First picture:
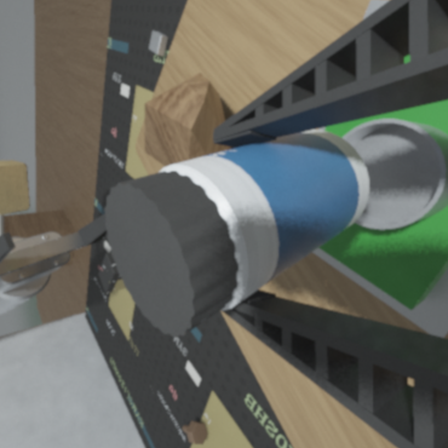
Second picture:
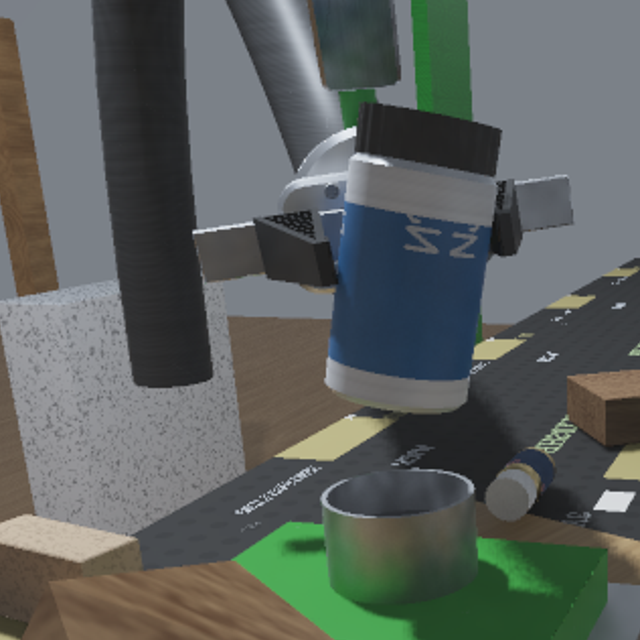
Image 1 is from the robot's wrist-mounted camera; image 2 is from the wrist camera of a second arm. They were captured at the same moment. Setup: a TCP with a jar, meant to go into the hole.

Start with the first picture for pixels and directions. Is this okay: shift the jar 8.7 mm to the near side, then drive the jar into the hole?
Not yet. Tilt the jar's rear end 11° toward the top of the picture, pivoting on its leading end. Then make that move, and push it straight in.
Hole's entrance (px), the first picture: (377, 175)
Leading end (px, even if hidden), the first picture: (315, 182)
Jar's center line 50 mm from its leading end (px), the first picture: (218, 226)
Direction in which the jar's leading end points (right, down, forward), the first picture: [0.76, -0.29, 0.58]
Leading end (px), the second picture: (396, 397)
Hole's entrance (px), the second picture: (398, 491)
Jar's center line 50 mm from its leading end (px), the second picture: (419, 212)
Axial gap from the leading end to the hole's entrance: 30.4 mm
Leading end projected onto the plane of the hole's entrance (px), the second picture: (403, 501)
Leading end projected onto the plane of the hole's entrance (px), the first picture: (355, 178)
